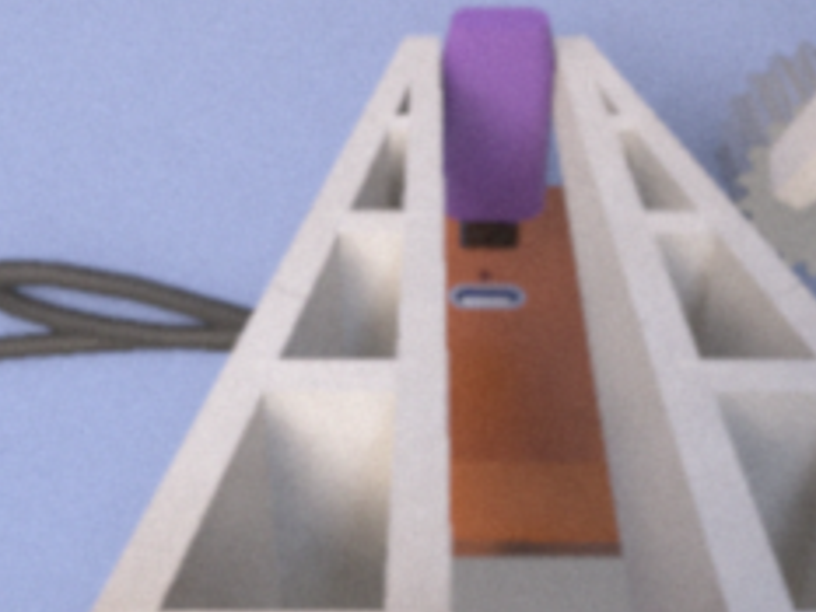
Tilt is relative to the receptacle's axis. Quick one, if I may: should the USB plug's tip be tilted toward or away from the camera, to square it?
Toward
